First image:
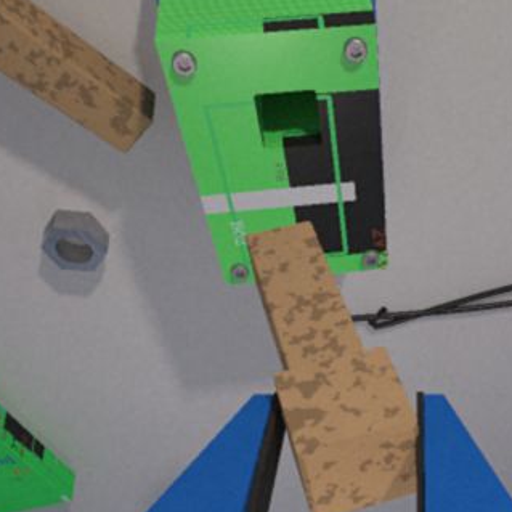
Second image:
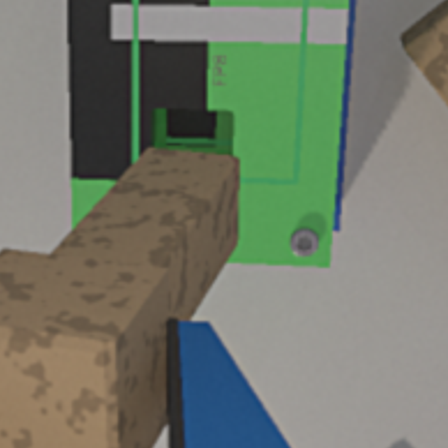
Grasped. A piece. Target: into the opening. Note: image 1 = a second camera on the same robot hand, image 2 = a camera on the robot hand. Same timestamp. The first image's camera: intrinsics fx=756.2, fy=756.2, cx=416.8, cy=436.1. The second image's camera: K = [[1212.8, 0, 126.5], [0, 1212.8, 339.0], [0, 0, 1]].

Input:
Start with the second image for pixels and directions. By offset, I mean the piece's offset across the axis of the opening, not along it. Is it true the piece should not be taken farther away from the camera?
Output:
No
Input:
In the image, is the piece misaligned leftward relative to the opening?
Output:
No
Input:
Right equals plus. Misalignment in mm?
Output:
2.7 mm
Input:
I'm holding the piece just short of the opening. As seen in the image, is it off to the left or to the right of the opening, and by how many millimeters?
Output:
To the right, 2.7 mm
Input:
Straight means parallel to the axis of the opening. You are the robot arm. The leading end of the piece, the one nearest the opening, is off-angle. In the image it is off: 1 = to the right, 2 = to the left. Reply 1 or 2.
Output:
1
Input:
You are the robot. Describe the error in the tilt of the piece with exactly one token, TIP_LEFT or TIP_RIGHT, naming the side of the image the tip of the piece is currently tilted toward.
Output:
TIP_RIGHT
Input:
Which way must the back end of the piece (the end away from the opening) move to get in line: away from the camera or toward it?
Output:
Toward it
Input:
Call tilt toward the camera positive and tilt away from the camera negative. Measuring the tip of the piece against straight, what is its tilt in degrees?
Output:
+8°
